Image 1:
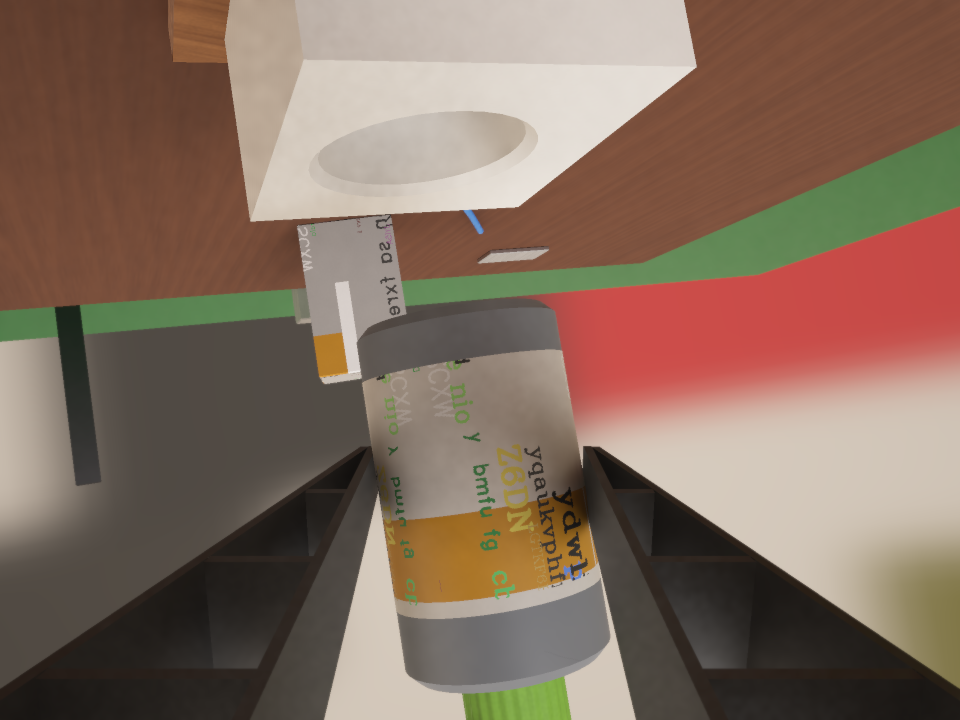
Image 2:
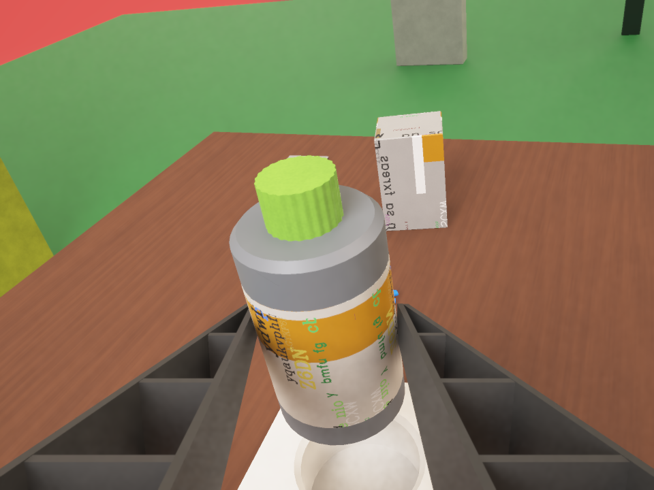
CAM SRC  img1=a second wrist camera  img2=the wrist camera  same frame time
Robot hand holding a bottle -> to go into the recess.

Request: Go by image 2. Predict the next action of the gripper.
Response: It's lined up and straight, so guide it straight in.
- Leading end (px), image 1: (454, 318)
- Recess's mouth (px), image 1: (424, 159)
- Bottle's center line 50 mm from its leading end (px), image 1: (497, 585)
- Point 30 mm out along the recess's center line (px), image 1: (449, 312)
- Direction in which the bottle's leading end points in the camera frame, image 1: [-0.16, -0.98, 0.09]
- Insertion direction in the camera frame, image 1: [-0.16, -0.98, 0.09]
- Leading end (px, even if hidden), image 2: (342, 395)
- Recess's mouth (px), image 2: (358, 457)
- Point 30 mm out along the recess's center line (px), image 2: (346, 398)
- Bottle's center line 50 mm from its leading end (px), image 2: (314, 264)
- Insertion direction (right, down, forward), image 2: [0.16, 0.81, 0.56]
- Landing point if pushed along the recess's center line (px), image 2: (356, 457)
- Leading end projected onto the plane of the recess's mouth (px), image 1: (428, 158)
